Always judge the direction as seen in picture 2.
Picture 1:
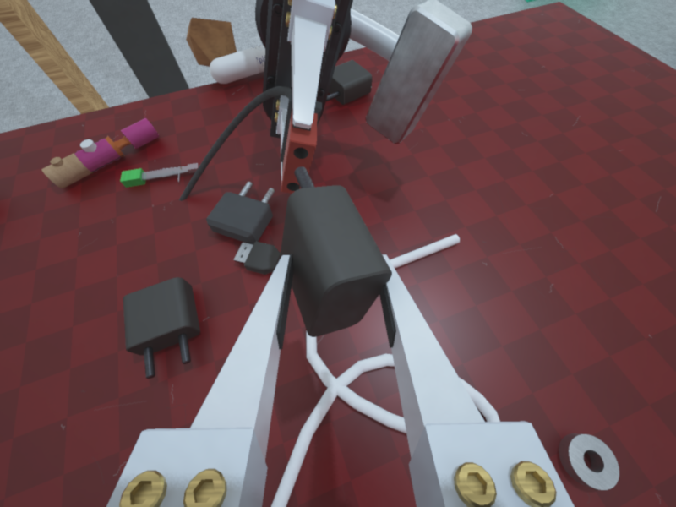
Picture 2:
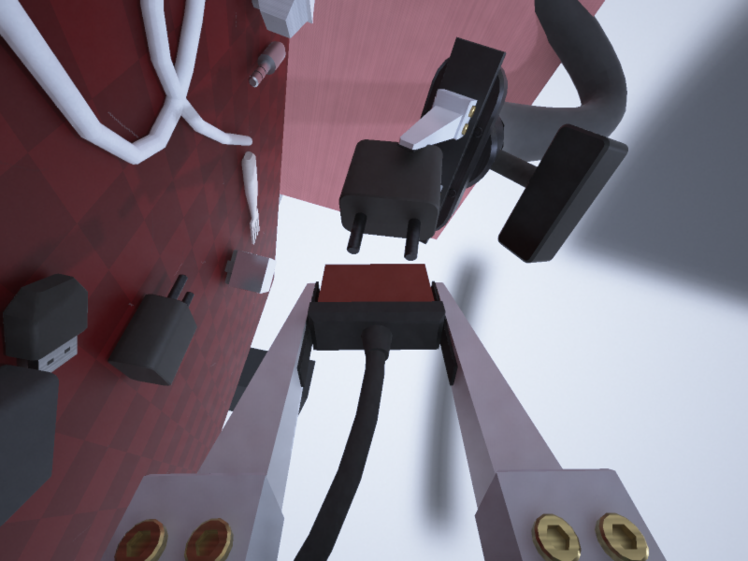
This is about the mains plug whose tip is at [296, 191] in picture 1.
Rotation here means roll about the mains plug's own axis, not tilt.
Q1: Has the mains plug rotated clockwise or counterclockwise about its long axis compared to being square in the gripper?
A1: Counterclockwise

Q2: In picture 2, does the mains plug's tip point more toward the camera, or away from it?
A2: Toward

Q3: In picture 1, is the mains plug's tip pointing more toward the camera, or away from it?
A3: Away
